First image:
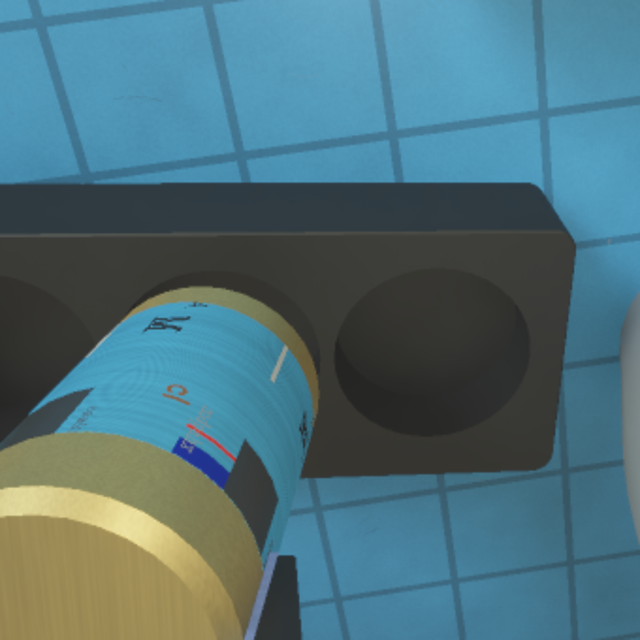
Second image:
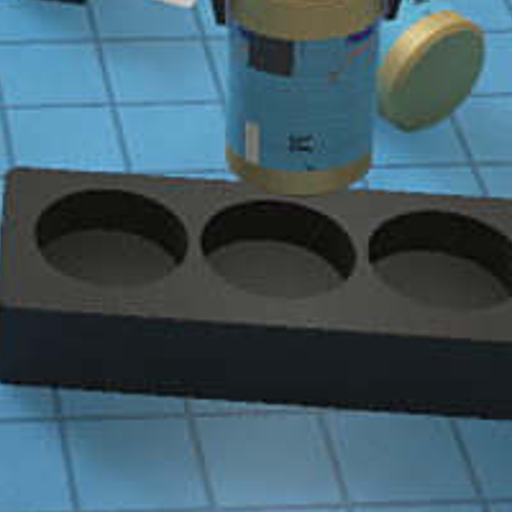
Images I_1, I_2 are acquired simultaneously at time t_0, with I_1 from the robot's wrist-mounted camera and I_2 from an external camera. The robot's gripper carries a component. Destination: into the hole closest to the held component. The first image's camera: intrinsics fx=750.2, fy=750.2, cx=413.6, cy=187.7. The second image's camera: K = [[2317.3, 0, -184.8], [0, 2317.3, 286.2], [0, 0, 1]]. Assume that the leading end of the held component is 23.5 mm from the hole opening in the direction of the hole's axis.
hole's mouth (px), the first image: (219, 360)
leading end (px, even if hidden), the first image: (212, 385)
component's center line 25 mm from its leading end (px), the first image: (168, 461)
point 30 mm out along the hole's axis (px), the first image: (192, 452)
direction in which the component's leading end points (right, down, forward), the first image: [0.02, -0.23, 0.97]
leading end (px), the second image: (298, 163)
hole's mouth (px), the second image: (277, 248)
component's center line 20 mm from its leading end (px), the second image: (300, 103)
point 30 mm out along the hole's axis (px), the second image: (292, 167)
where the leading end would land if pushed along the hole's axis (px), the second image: (286, 226)
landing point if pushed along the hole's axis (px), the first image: (230, 321)

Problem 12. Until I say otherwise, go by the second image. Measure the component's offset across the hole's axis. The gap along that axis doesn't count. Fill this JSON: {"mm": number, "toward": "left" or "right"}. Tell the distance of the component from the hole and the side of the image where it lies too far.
{"mm": 1.5, "toward": "right"}

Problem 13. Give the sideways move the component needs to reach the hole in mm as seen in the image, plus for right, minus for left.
-1.5 mm

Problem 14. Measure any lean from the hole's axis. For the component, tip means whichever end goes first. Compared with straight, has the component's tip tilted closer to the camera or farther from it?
Closer to the camera.

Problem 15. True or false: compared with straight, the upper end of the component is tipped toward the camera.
False

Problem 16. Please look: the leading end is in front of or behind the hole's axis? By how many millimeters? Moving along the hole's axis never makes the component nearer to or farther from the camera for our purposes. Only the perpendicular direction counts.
behind, 10.6 mm

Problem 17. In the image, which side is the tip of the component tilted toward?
Right

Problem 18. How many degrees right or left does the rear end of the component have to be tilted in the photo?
7° right.

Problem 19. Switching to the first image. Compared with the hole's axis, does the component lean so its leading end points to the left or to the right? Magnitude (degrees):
right, 8 degrees

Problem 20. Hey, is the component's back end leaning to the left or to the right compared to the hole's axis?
left
